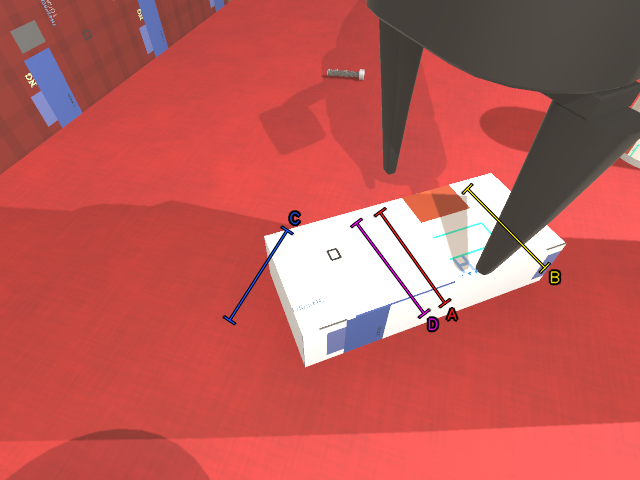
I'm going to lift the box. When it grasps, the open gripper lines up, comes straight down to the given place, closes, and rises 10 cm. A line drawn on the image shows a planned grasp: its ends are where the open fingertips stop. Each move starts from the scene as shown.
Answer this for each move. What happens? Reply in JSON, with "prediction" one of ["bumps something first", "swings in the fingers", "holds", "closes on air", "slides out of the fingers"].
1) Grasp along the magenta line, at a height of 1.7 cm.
{"prediction": "holds"}
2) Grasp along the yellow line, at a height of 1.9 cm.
{"prediction": "holds"}
